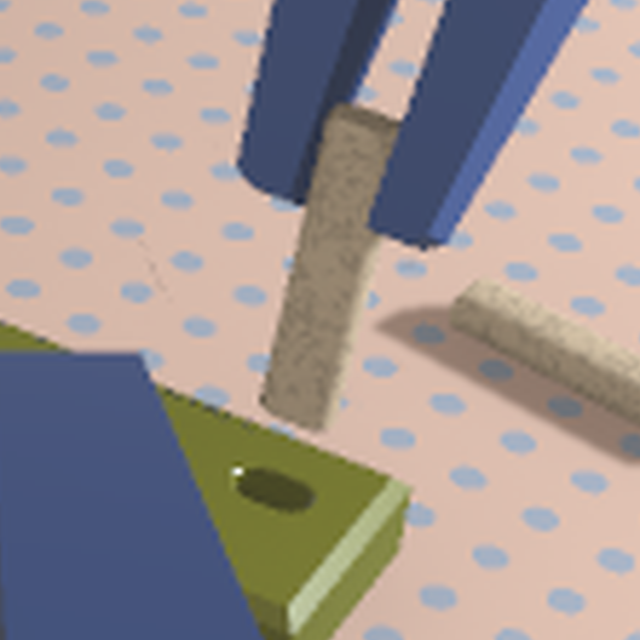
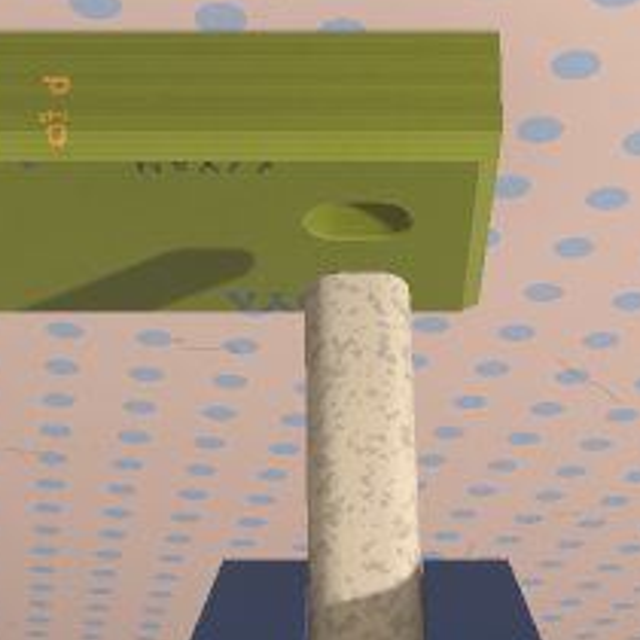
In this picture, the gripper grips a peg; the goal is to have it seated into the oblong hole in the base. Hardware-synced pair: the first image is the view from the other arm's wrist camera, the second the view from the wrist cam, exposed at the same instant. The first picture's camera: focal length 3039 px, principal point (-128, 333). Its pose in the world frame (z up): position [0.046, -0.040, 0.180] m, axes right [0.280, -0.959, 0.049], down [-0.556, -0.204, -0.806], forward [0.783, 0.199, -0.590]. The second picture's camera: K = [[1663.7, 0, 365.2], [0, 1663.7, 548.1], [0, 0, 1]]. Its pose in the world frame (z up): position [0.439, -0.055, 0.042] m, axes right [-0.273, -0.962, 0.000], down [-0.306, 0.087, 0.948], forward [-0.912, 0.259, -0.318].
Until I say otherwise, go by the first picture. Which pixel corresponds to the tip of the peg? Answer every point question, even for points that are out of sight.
(297, 413)

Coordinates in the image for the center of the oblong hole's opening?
(273, 488)

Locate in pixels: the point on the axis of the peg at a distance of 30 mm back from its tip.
(355, 178)

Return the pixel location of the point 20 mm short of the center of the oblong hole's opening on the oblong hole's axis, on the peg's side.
(297, 345)

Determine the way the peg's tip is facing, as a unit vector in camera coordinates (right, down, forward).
[-0.13, 0.85, 0.51]

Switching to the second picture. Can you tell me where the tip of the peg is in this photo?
(356, 287)

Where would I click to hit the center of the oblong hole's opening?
(357, 222)

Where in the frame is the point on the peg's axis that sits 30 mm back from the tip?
(365, 614)

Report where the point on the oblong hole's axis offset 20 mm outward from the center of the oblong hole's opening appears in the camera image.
(357, 431)

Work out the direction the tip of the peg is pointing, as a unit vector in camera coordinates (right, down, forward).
[-0.03, -0.90, 0.43]

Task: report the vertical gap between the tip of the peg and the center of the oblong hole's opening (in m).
0.0083 m

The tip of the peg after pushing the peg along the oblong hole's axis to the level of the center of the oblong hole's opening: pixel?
(356, 200)

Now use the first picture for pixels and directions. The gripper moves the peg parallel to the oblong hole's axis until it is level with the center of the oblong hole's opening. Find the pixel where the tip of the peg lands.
(287, 472)

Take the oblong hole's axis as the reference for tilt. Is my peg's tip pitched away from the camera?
No.

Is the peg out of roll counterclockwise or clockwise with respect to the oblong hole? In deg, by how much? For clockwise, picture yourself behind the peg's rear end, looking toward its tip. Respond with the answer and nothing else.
0°

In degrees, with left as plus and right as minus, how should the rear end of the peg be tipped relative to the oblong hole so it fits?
+4°

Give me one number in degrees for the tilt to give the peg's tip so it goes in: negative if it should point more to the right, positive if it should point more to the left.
-4°

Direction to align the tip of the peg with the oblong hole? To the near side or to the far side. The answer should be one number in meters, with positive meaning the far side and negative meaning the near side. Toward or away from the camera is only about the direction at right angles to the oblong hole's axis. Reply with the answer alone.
-0.0034

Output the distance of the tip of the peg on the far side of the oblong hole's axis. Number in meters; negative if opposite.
+0.0034

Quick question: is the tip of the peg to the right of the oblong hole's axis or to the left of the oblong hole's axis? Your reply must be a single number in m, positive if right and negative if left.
+0.0012

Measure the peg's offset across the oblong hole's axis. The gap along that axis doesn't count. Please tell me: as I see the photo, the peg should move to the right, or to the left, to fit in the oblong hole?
To the left

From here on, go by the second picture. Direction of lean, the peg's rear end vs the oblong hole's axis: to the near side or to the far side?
Near side

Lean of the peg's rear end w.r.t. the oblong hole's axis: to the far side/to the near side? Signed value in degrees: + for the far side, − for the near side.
-7
